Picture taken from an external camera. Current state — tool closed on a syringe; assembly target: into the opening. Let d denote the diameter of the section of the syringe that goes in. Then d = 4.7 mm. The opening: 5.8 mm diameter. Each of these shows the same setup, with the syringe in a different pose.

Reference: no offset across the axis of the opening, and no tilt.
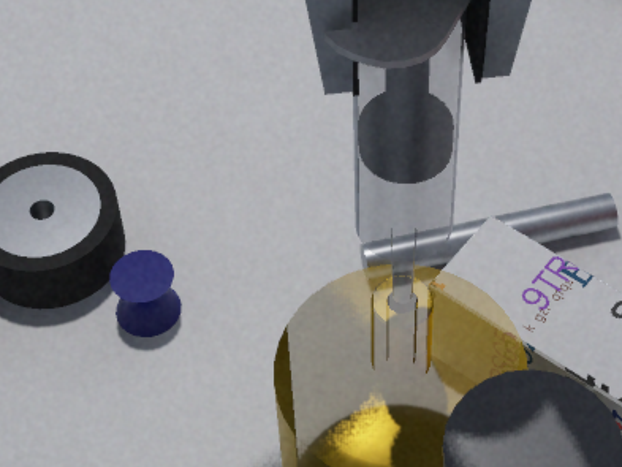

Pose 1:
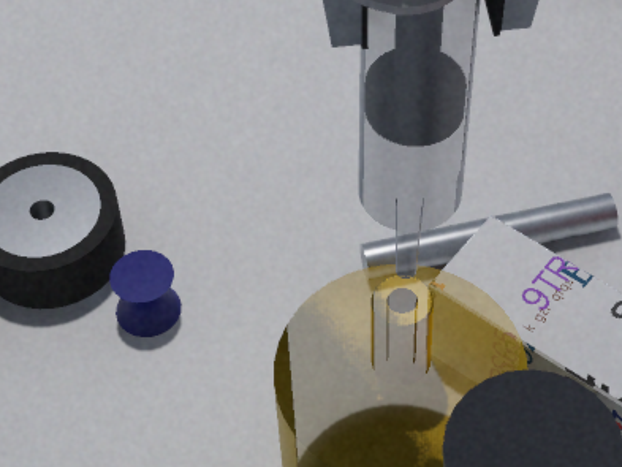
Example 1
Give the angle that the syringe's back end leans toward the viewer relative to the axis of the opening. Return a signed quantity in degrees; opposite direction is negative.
0
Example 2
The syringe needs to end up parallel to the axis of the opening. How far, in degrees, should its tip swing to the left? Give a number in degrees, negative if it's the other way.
-1
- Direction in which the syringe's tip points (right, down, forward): [-0.03, 0.65, 0.76]

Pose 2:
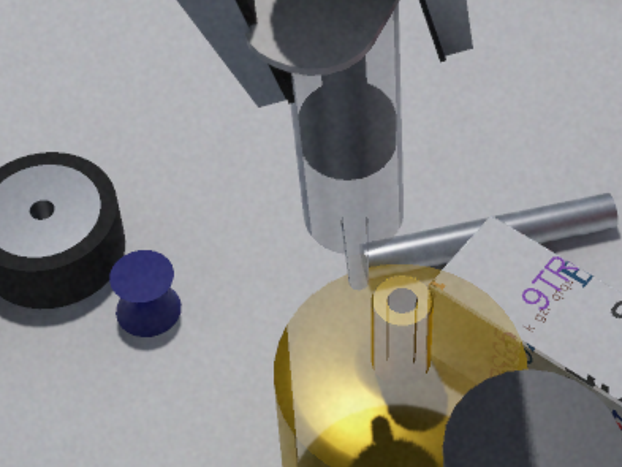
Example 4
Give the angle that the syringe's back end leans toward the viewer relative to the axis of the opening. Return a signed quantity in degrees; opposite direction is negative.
3
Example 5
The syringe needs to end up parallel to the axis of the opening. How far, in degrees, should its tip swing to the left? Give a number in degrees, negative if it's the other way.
2
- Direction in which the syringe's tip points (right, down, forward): [0.01, 0.60, 0.80]

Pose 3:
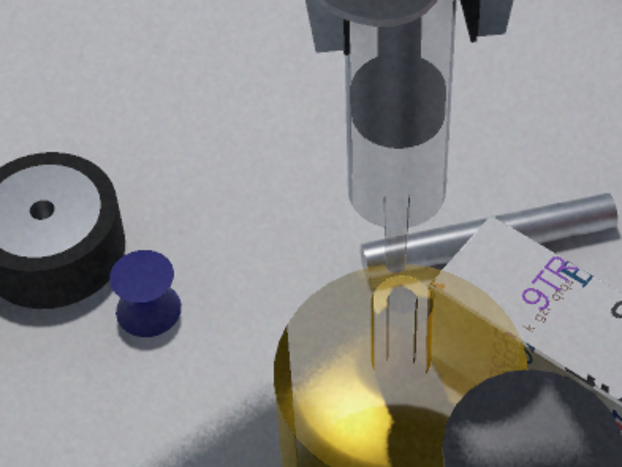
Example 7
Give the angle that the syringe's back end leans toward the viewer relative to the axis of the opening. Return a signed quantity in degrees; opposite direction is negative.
0
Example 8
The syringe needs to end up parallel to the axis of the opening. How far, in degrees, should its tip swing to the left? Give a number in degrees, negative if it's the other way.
0
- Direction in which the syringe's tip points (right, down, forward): [-0.02, 0.64, 0.77]

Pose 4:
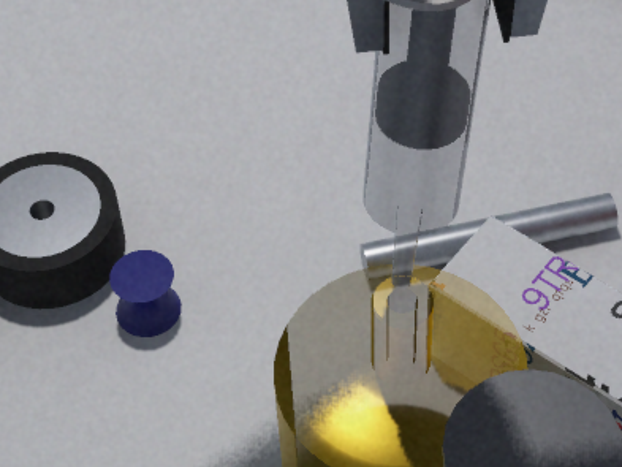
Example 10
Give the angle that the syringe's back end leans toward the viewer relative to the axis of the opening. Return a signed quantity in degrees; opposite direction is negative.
-5
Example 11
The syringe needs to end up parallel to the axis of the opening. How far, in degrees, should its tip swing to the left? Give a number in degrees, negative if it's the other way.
-4
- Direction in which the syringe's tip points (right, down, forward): [-0.08, 0.70, 0.71]

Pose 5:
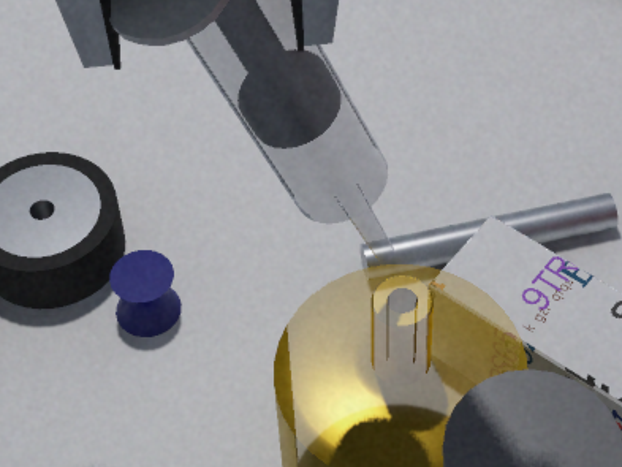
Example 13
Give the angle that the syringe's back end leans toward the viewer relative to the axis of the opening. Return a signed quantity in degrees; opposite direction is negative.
2
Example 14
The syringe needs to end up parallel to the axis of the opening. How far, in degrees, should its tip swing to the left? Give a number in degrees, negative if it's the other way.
19
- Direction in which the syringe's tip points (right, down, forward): [0.31, 0.59, 0.74]

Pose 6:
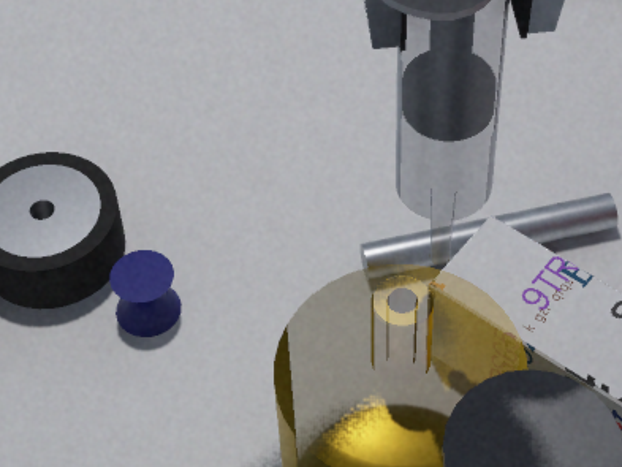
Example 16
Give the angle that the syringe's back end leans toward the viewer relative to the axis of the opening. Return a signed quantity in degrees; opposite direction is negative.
0
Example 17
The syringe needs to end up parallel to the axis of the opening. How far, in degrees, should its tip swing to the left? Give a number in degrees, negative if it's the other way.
0
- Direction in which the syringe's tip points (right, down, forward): [-0.02, 0.64, 0.77]

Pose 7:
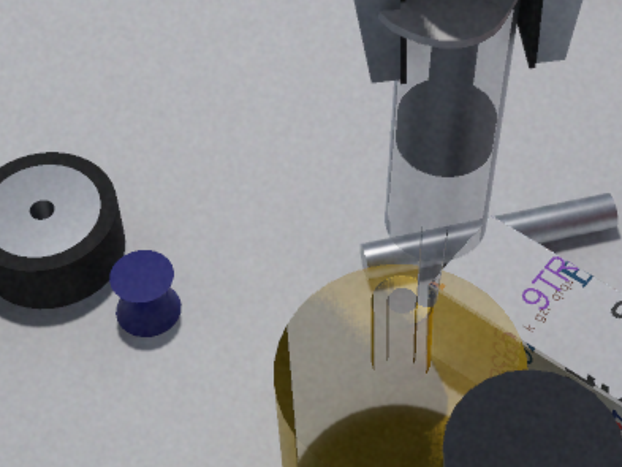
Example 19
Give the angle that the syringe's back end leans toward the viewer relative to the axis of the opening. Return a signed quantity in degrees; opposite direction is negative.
-1
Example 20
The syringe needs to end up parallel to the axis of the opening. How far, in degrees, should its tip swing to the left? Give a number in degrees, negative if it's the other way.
-2
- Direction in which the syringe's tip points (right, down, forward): [-0.05, 0.66, 0.75]
